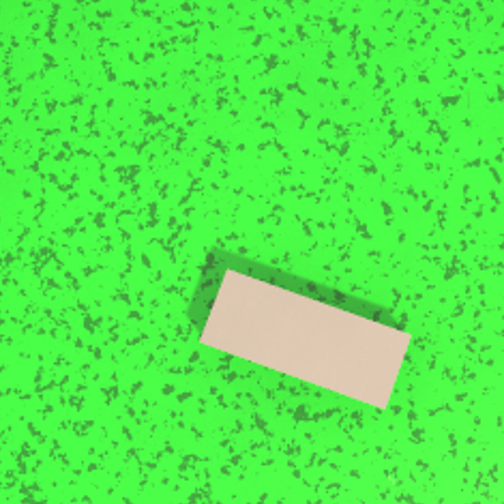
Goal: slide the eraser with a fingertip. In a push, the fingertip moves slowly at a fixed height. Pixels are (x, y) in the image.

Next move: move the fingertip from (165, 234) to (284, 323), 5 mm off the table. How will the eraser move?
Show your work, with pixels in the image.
In the image, it goes mostly right.
The center of mass is at (307, 340).
The push's line passes through the center of mass.
Pushing right, through the center of mass, slides it with almost no turn.
Answer: It slides along with almost no turn.
